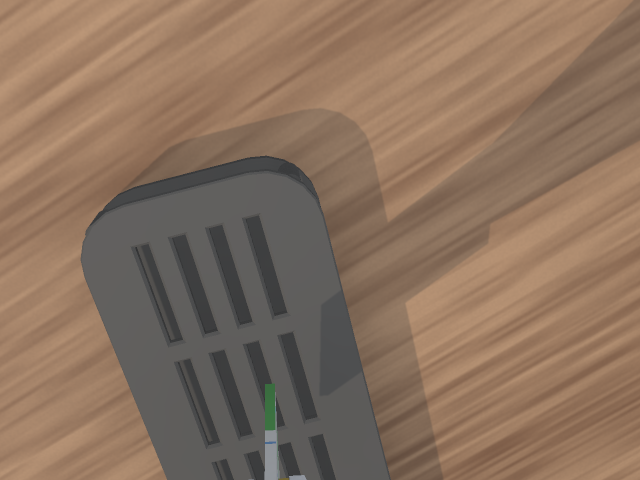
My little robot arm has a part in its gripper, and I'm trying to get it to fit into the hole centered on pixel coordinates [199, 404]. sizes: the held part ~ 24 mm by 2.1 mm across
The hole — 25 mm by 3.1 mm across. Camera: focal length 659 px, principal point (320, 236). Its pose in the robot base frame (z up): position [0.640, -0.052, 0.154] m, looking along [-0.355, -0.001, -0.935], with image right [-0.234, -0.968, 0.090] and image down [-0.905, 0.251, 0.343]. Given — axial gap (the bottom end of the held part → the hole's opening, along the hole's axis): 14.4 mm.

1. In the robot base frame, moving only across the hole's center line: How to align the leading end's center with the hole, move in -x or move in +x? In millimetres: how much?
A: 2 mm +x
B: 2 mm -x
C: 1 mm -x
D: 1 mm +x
A
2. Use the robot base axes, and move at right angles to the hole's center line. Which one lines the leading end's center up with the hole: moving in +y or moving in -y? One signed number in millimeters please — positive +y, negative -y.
18
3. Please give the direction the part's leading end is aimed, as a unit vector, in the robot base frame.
[0.03, -0.02, -1.00]
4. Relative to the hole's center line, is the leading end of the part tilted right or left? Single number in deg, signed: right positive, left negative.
1
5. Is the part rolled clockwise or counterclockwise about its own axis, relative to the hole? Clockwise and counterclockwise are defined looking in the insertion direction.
clockwise
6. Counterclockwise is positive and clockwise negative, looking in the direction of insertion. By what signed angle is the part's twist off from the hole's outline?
-12°
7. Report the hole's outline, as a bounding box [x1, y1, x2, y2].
[177, 360, 220, 447]
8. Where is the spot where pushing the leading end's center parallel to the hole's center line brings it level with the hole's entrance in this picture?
(271, 391)
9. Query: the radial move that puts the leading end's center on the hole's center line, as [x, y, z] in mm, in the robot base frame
[1.6, 17.6, 0.0]
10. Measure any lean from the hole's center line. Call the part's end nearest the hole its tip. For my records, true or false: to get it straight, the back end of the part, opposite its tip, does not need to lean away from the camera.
True
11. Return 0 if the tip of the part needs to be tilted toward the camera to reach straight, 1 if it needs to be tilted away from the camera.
1
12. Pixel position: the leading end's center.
(272, 428)
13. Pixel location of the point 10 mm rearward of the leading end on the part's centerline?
(272, 459)
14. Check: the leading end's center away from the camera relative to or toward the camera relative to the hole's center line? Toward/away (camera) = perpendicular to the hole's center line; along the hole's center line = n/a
toward
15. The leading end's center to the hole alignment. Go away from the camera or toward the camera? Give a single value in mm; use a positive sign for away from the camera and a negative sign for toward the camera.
4
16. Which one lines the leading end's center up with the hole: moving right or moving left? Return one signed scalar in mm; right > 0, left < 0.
-17
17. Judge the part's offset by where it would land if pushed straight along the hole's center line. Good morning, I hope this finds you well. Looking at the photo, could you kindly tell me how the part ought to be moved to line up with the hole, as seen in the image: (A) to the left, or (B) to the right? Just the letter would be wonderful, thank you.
A
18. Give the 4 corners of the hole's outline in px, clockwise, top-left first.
(177, 363), (189, 360), (220, 443), (208, 447)
